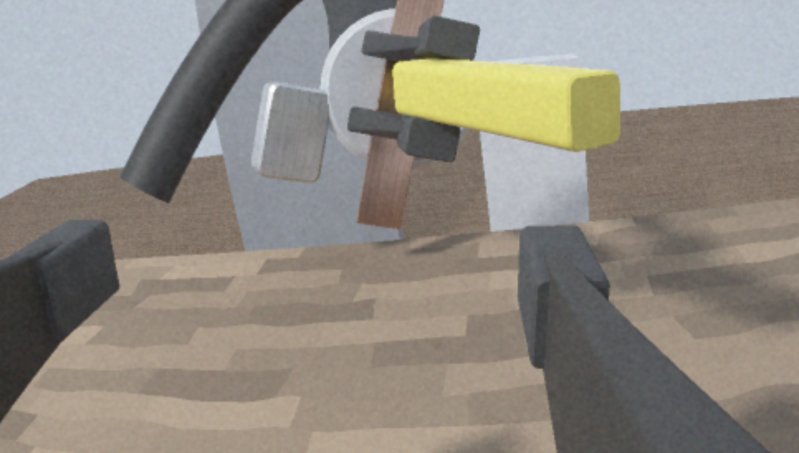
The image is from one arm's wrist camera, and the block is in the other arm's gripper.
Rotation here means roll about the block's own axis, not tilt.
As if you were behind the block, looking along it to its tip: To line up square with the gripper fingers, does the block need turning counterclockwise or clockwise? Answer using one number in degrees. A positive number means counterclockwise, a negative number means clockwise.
17

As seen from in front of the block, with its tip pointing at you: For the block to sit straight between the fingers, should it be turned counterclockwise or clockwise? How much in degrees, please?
clockwise, 17 deg

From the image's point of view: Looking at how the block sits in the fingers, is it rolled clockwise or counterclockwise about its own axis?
counterclockwise
